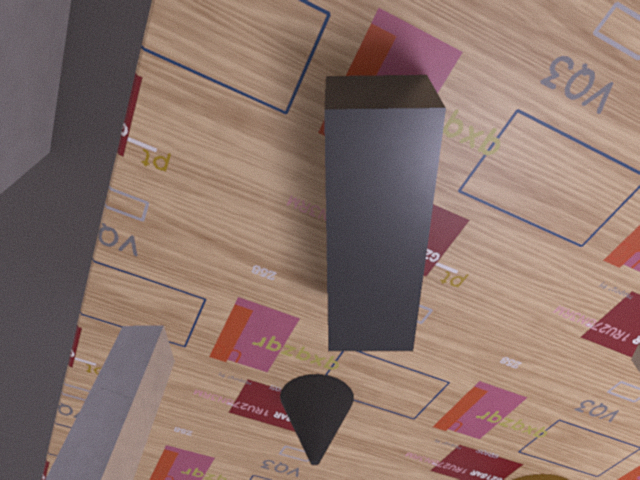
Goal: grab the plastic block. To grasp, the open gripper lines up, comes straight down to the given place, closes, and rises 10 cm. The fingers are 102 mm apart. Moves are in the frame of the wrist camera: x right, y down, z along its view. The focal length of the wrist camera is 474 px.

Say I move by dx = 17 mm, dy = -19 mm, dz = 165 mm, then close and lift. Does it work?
Yes
